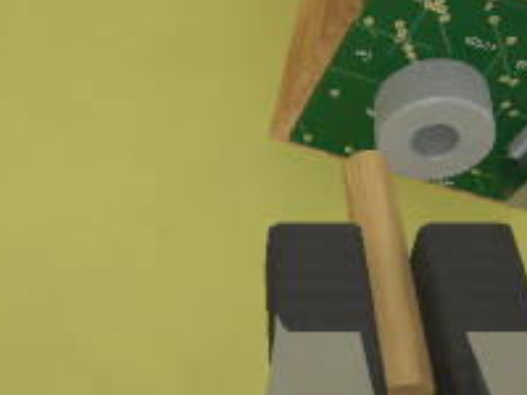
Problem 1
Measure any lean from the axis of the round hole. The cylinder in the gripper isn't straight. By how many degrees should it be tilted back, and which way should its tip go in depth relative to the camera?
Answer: 3°, tip toward the camera

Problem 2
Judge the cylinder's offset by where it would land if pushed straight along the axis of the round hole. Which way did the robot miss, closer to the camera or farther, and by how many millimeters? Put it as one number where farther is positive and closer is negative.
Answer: -8.1 mm

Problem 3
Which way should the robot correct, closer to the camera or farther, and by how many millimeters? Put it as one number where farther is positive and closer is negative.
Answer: +8.1 mm

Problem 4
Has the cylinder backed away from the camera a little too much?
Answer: No

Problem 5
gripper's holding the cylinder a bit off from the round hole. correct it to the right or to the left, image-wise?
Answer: to the right

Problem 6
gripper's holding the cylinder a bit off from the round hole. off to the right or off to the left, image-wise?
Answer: to the left

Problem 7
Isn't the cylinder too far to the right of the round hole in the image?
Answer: No

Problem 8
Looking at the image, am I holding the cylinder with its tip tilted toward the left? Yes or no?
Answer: Yes

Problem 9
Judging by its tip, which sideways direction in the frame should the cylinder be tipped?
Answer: Right

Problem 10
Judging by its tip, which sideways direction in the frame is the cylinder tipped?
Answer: Left
